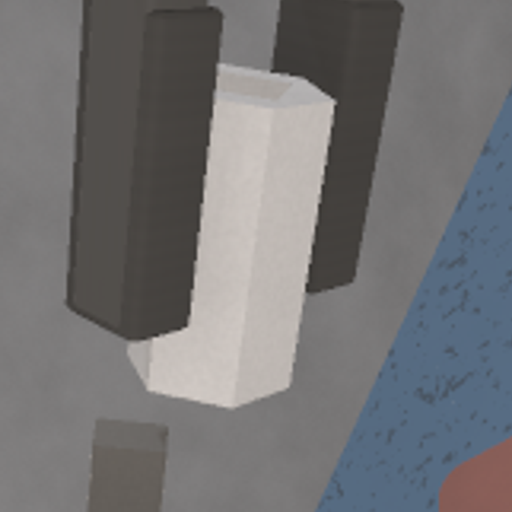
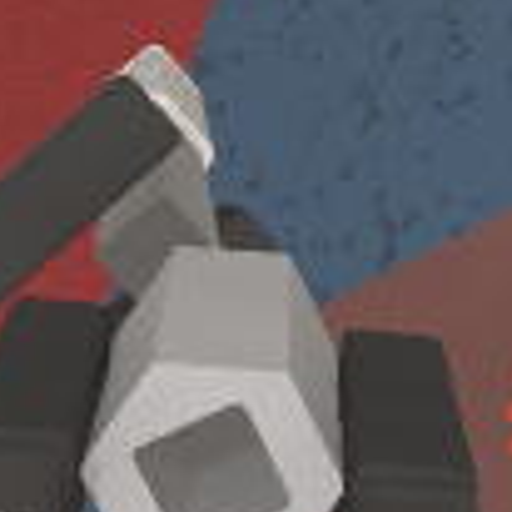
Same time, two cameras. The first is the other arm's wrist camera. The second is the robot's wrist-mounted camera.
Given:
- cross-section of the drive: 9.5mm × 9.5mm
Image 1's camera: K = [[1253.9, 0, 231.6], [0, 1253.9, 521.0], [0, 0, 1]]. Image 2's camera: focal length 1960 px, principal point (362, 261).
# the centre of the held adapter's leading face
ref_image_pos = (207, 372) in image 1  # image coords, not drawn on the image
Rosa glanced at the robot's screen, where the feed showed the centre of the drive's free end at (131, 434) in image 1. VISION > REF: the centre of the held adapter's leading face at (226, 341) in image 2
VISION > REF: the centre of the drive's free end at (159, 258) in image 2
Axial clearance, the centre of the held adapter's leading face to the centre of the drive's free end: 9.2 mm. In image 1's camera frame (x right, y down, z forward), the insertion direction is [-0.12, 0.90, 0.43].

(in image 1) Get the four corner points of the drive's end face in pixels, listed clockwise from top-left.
(96, 418), (167, 425), (167, 452), (92, 445)
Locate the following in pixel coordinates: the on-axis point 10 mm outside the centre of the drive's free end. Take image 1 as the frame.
(137, 361)
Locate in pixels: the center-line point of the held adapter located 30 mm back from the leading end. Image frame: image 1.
(236, 134)
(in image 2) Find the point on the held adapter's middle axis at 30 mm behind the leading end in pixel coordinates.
(215, 453)
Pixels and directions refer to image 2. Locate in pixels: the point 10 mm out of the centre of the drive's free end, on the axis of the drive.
(160, 279)
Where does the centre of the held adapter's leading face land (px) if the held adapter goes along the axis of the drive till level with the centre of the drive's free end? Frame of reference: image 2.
(222, 319)
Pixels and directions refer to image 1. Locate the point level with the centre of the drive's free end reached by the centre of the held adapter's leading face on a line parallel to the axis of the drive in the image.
(199, 439)
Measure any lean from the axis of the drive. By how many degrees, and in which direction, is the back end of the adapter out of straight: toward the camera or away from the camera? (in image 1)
5.5°, toward the camera
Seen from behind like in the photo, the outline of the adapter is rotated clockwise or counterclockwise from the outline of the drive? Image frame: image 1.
clockwise
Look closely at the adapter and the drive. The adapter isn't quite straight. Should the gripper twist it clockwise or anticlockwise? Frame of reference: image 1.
anticlockwise
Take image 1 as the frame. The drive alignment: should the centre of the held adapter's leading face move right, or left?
Left
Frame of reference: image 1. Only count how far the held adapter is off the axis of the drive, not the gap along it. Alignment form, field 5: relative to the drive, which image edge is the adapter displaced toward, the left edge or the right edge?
Right edge
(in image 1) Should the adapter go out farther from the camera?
No
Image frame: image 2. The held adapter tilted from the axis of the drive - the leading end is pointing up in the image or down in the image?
Up
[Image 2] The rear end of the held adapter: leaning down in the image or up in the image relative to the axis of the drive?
Down
